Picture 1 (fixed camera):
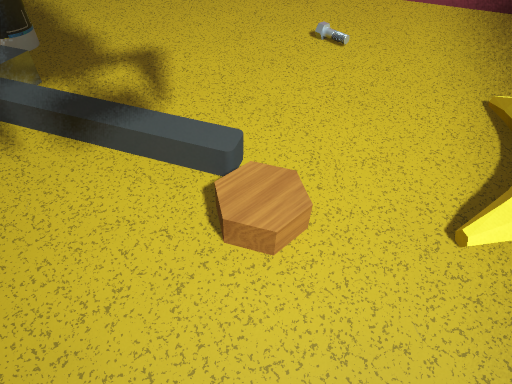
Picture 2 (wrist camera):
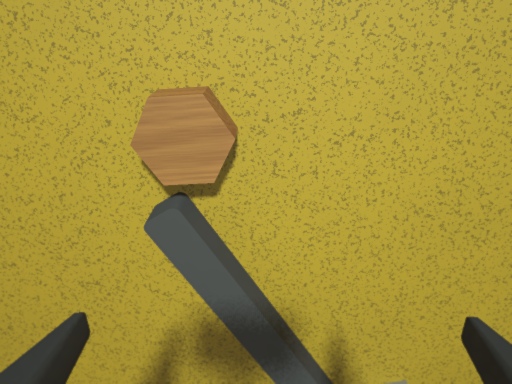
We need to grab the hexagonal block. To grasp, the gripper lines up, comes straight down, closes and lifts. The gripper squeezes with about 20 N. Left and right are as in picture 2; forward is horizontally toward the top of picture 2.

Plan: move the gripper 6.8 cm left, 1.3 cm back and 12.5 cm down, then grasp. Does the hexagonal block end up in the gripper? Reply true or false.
false

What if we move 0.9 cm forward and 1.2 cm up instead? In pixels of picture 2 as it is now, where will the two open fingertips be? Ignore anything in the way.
(60, 330) and (495, 335)

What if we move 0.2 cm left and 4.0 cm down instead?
(129, 239) and (406, 240)
